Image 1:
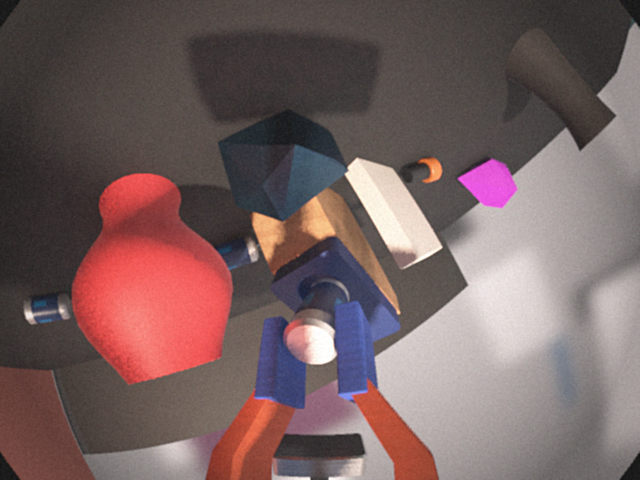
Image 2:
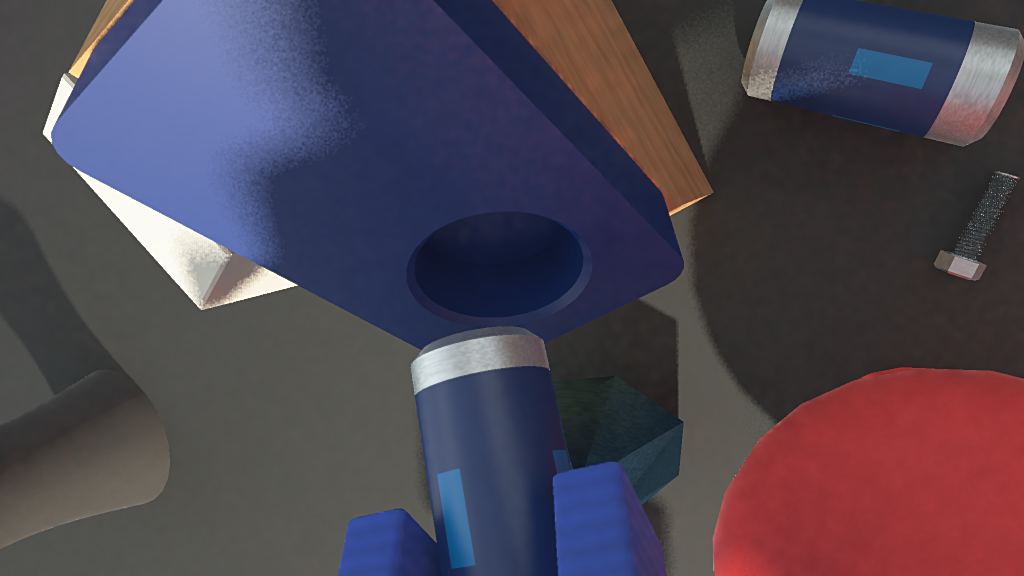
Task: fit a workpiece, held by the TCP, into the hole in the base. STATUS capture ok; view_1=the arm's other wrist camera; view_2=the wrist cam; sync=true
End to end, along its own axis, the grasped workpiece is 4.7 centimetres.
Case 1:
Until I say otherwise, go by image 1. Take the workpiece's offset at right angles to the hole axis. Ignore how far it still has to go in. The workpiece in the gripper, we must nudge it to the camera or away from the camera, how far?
Away from the camera, 7.0 mm.
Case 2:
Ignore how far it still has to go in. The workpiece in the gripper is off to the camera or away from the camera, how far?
To the camera, 7.0 mm.
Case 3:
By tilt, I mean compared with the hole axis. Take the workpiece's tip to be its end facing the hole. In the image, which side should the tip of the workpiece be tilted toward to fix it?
Left
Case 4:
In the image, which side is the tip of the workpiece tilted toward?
Right
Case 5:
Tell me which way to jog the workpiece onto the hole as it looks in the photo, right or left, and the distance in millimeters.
Left, 4.4 millimeters
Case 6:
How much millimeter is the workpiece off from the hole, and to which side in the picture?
4.4 mm to the right
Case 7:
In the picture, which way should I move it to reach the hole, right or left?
left
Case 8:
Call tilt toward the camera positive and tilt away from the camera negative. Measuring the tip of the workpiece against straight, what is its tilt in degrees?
-18°
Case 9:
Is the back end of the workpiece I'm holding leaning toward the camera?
Yes.
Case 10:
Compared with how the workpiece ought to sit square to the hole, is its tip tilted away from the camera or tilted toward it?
Away from the camera
